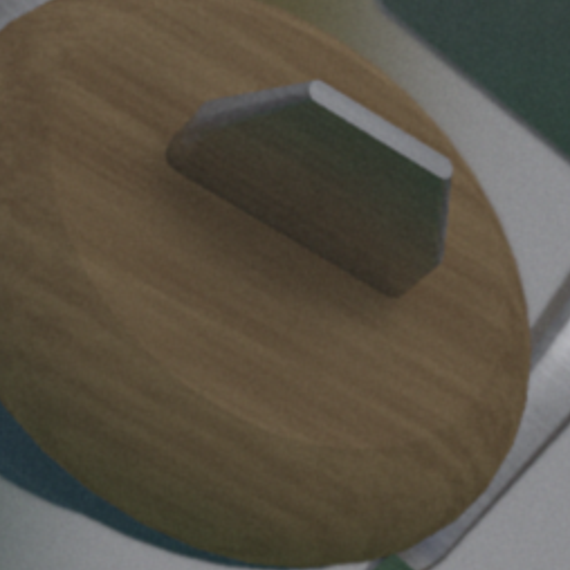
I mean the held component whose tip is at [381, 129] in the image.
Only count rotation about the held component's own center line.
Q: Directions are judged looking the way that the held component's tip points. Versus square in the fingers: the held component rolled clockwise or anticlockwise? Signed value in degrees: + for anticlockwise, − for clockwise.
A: -18

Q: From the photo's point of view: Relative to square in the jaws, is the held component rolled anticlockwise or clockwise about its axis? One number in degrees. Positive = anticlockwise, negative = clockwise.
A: +18
